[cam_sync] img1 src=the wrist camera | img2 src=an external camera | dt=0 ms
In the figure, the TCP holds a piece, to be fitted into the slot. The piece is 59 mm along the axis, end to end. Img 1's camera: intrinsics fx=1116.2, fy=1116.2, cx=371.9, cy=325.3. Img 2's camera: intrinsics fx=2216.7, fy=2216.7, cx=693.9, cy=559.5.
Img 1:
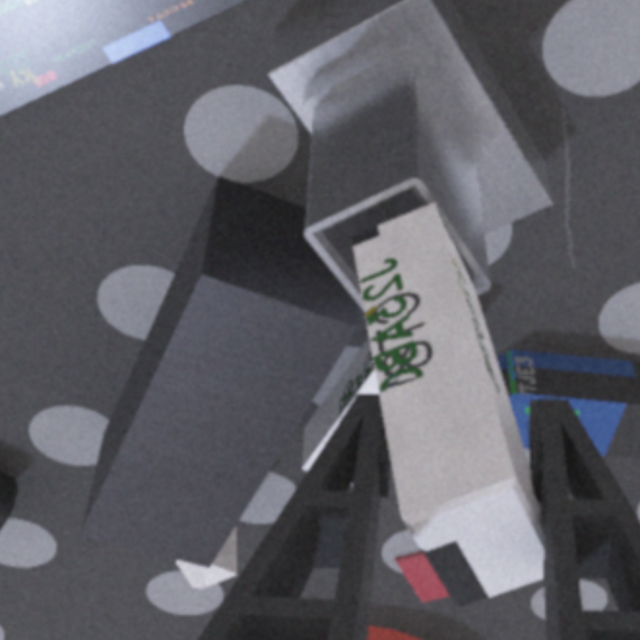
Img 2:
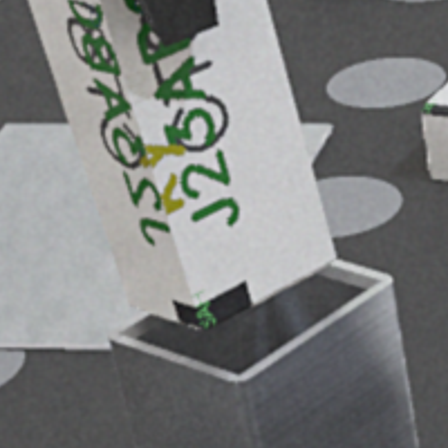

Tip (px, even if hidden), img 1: (414, 261)
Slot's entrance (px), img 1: (399, 260)
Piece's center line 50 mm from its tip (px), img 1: (471, 494)
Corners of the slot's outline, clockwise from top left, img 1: (320, 235), (412, 192), (475, 284), (388, 321)
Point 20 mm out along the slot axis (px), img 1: (402, 346)
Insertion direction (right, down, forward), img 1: [0.00, -0.68, 0.74]
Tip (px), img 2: (234, 287)
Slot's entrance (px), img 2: (251, 306)
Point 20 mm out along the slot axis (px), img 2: (219, 143)
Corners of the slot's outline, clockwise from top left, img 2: (131, 331), (263, 249), (370, 282), (239, 369)
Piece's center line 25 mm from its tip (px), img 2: (171, 75)
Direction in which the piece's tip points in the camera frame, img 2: [0.16, 0.84, 0.52]
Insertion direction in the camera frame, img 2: [0.06, 0.81, 0.59]
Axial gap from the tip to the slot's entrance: 1.6 mm
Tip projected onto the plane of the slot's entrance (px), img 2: (237, 300)
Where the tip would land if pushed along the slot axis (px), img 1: (414, 255)
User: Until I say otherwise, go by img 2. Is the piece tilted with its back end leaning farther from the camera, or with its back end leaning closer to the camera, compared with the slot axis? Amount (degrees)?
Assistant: Farther, 5.6°
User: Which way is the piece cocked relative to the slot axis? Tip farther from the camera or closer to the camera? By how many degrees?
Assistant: Closer, 5.6°
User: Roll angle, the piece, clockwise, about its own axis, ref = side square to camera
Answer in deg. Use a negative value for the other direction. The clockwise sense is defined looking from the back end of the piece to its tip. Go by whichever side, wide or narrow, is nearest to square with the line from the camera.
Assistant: -30.6
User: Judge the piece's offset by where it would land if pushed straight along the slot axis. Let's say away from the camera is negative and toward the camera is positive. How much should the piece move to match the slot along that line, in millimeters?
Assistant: +2.1 mm
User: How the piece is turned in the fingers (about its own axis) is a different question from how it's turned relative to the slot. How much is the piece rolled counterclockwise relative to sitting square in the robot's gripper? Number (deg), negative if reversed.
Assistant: 20.4
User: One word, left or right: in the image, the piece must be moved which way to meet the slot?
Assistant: right
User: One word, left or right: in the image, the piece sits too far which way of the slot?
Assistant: left
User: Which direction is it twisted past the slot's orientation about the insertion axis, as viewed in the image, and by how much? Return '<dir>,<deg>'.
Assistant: clockwise,8.2
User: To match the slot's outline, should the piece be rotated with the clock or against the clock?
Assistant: against
